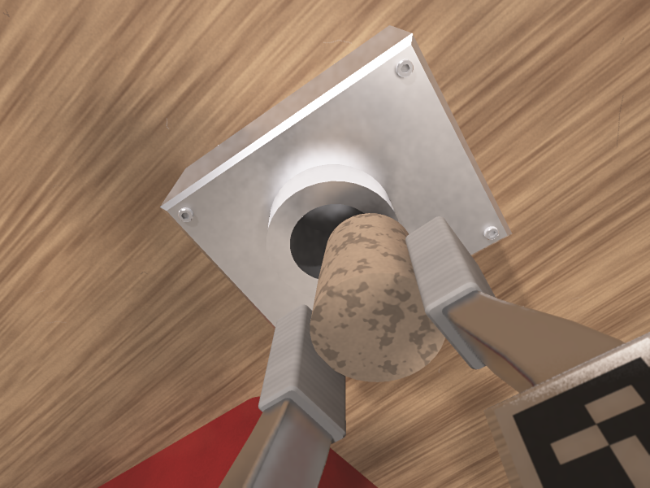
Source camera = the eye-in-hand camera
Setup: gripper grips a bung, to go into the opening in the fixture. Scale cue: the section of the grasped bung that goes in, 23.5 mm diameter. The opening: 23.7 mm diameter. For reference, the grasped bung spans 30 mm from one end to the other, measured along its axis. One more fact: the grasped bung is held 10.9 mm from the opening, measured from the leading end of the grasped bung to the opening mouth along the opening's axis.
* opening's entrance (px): [334, 244]
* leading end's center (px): [369, 253]
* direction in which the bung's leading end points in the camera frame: [0.04, -0.46, 0.89]
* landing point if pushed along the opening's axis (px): [363, 232]
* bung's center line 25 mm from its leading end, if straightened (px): [386, 319]

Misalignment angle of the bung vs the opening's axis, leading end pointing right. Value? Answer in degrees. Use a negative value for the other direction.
4.1

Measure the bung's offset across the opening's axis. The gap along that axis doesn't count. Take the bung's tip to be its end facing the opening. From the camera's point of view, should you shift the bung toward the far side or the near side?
The far side

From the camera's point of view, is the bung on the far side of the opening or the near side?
The near side

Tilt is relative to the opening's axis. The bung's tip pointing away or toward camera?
away

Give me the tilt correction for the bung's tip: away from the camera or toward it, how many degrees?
Toward the camera, 3.1°
